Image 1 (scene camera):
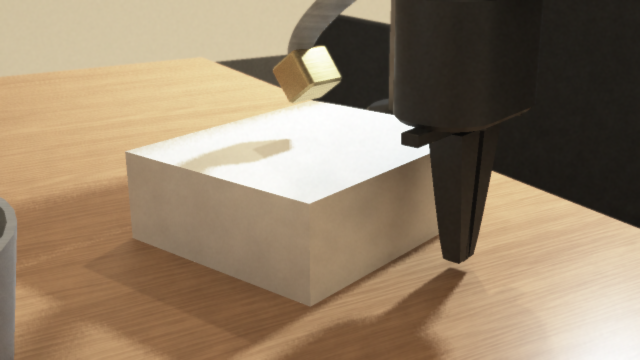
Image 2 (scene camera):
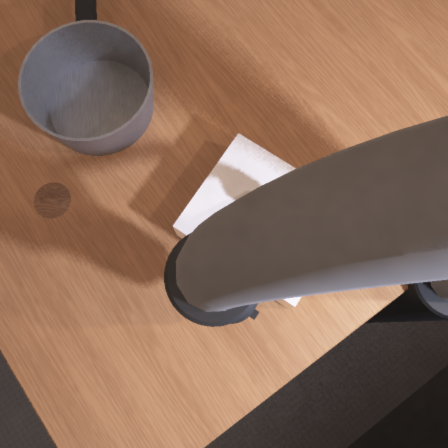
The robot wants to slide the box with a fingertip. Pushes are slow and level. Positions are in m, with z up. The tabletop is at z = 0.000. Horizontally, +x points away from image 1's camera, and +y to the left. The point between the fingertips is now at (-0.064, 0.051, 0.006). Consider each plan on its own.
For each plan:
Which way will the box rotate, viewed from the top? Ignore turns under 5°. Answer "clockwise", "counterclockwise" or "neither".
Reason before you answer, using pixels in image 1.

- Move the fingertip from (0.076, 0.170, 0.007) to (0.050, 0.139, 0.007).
Center of mass: (311, 183)
Path: (245, 172) to (292, 184)
Looking along the push, its line passes 0.032 m left of the center of mass.
Pushing on the left turns it clockwise.
Answer: clockwise

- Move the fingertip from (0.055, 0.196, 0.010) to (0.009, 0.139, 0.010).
Center of mass: (311, 183)
Path: (203, 177) to (288, 201)
The line of the push goes through the center of mass.
That leaves almost no lever to turn it.
Answer: neither
